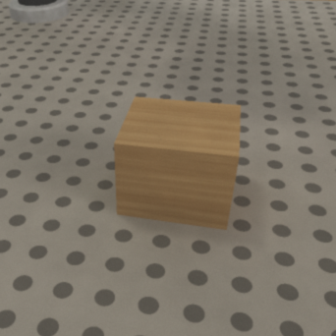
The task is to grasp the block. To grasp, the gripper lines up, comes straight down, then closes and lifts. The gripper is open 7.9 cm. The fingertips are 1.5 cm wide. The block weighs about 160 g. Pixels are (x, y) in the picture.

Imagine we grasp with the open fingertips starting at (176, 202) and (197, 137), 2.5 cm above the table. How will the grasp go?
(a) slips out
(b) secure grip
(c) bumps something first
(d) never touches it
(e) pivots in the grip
b
